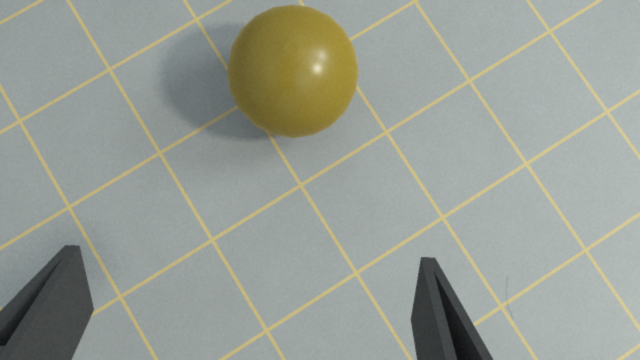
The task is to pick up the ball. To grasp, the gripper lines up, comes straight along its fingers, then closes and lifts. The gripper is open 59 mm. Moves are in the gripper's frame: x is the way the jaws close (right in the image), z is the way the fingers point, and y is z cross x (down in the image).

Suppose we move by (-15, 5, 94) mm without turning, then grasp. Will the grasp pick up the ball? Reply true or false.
false

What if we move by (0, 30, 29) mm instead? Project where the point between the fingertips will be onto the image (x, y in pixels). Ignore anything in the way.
(267, 294)

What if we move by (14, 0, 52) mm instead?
(326, 148)

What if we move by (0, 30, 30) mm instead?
(267, 292)

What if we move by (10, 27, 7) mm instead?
(304, 357)

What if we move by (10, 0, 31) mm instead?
(309, 192)
